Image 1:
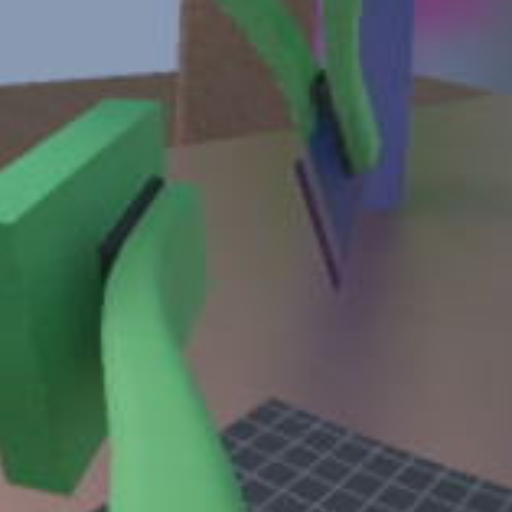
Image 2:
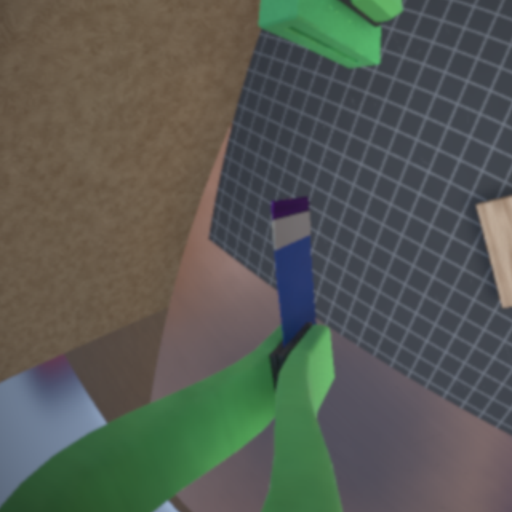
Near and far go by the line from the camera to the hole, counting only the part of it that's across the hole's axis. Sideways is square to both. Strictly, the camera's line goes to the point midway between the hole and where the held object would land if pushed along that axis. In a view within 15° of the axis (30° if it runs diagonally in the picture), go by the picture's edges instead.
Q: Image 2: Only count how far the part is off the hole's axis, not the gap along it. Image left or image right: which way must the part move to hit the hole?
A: Image right

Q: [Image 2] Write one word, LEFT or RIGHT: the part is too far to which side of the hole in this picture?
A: LEFT

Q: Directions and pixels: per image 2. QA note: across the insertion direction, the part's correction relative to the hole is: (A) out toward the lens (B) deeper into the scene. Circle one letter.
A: A

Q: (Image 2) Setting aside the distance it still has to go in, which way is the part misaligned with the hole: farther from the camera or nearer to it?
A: Farther

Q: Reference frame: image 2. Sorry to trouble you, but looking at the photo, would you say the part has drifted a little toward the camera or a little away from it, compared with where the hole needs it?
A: away
